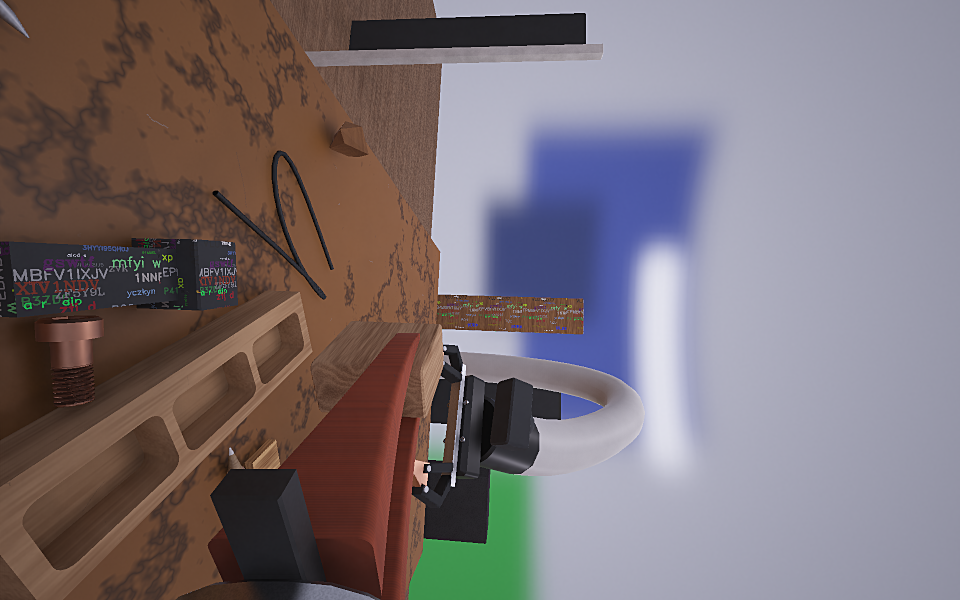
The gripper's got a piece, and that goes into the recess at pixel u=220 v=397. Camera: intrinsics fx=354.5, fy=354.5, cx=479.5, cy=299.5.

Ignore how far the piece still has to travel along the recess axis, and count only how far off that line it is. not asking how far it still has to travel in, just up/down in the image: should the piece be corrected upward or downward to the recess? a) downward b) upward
a
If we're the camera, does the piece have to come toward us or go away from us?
away from us
